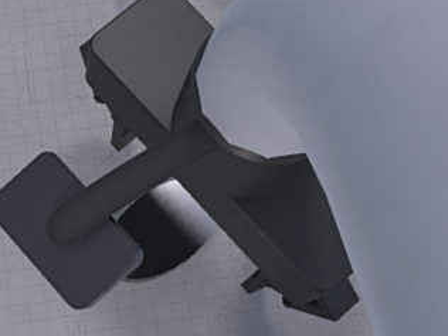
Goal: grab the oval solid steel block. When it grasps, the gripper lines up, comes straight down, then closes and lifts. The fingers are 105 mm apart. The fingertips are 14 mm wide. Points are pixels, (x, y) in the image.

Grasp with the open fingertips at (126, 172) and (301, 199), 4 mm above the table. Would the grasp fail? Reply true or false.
true
